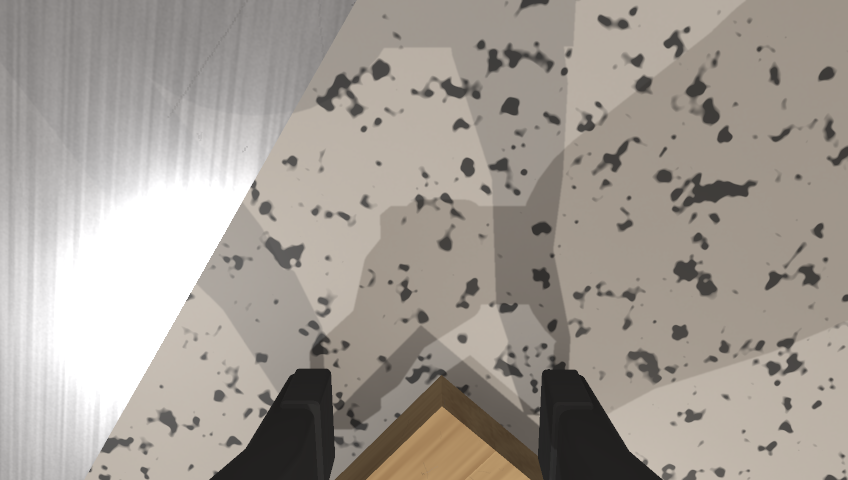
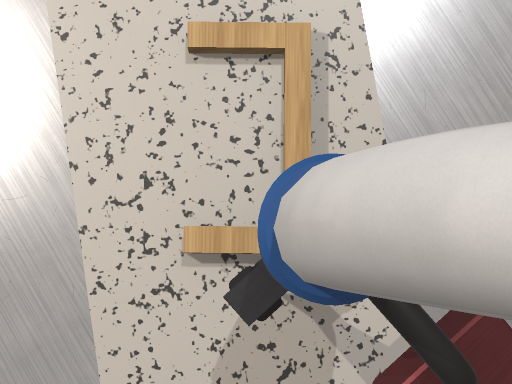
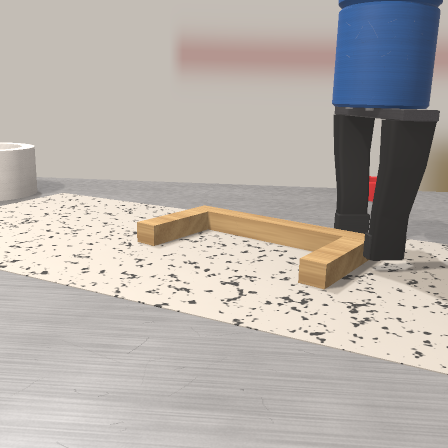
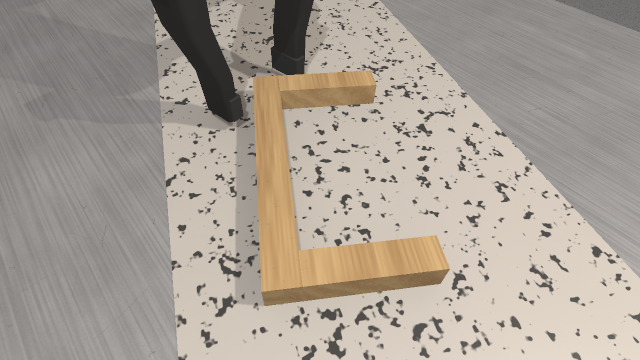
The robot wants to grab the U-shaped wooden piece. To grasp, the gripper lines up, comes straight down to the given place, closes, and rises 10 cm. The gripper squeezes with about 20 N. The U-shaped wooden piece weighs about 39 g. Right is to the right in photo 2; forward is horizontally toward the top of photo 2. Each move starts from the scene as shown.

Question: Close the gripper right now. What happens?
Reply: It slips out as the fingers close.

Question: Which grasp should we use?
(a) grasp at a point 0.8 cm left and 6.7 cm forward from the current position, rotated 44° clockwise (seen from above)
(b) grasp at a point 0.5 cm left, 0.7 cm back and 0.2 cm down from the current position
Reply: (a)

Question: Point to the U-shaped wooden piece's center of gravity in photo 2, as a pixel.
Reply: [268, 138]

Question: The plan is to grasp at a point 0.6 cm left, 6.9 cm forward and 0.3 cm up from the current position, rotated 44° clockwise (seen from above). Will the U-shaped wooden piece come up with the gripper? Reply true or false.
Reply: true

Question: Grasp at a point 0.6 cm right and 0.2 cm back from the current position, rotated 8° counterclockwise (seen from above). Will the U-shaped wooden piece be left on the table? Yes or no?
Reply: Yes

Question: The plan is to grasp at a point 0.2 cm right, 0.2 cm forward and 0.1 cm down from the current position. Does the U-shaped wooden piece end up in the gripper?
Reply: No

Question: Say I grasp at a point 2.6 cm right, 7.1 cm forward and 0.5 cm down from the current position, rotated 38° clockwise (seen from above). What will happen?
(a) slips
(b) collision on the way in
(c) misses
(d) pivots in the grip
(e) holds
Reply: b

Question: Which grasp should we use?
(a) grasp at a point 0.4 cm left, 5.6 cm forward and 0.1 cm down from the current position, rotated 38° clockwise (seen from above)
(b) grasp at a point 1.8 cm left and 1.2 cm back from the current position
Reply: (a)

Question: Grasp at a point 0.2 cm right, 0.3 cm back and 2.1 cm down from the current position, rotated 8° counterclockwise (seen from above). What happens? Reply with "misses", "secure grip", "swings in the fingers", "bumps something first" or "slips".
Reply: bumps something first

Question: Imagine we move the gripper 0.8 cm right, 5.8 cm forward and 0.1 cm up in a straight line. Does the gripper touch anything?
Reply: Yes.

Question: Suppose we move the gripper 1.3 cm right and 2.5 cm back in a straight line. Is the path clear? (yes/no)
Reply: yes

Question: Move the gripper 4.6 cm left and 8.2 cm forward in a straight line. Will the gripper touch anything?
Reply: Yes
